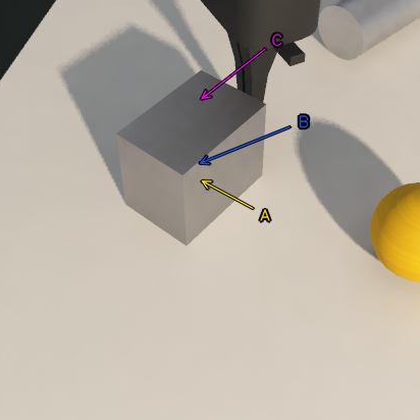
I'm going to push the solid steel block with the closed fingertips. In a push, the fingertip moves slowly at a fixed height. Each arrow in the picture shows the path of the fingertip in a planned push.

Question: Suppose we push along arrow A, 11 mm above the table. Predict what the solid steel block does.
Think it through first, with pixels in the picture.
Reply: The push goes from (253, 208) to (202, 181).
In the picture, it goes mostly left.
The center of mass is at (193, 155). Projected to the push's height, it's at (194, 176).
The push's line passes through the center of mass.
Pushing left, through the center of mass, slides it with almost no turn.
Answer: It slides along with almost no turn.
